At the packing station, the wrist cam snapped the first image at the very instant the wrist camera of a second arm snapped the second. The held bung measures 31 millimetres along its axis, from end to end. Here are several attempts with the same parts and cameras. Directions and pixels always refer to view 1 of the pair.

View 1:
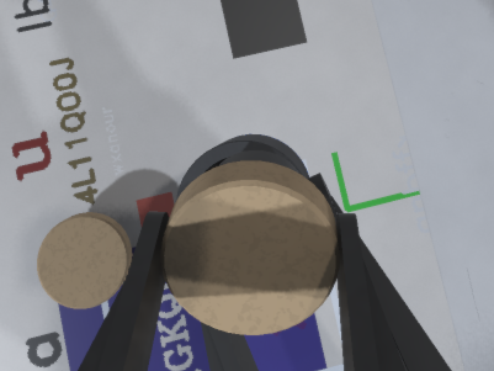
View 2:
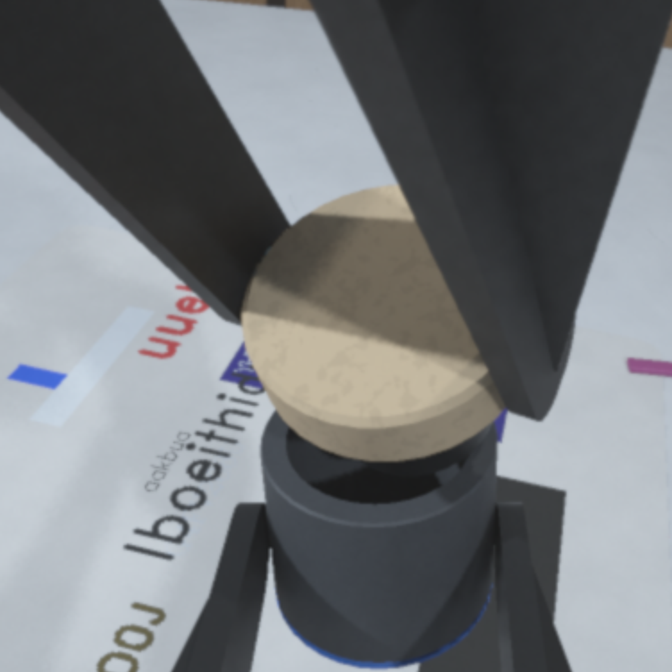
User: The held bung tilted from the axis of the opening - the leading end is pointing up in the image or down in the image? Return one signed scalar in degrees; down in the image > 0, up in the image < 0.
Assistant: -22
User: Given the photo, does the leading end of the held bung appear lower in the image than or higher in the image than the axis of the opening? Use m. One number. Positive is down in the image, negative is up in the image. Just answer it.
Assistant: -0.0050
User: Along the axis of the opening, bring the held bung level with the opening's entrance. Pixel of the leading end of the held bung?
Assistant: (257, 192)

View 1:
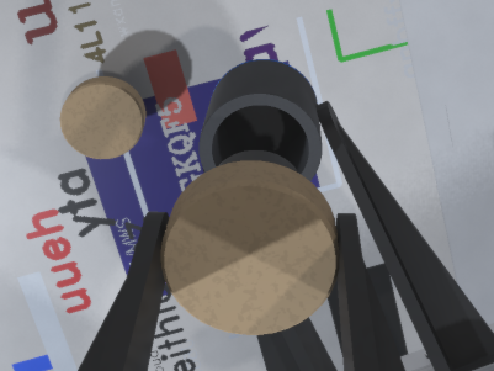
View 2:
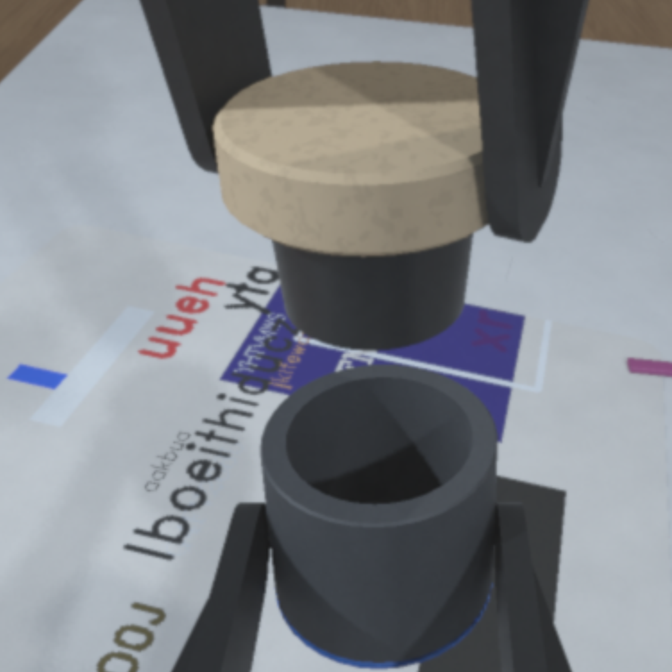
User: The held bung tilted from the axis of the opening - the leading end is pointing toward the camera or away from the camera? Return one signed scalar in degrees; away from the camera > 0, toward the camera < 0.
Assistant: 0
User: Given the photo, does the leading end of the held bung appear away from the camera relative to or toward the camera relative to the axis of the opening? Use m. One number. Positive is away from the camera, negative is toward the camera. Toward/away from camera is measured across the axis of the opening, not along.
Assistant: 0.0000
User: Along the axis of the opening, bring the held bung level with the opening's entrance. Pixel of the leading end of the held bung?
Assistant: (260, 150)
